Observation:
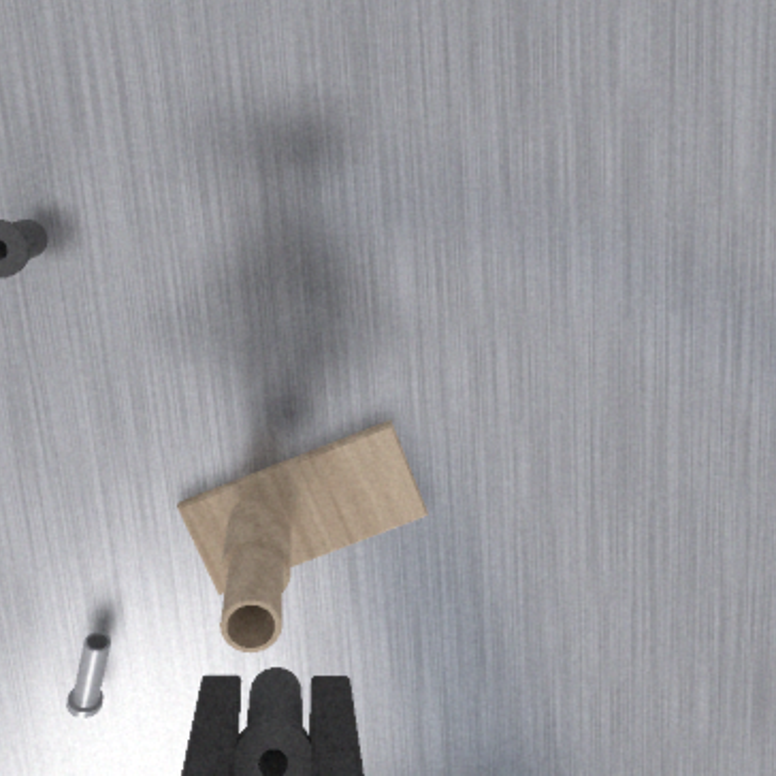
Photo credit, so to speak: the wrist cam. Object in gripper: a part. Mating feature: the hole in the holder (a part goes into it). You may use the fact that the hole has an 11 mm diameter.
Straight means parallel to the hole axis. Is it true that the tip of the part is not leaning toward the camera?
Yes
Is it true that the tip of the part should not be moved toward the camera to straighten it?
No
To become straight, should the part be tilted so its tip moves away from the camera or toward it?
It should be tilted so its tip moves toward the camera.
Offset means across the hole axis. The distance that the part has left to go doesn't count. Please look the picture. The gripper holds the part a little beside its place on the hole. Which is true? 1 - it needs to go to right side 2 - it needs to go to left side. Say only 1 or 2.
2
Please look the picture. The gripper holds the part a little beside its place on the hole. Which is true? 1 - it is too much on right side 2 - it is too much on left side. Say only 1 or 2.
1
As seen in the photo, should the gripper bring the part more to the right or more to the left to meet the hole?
It should bring it more to the left.
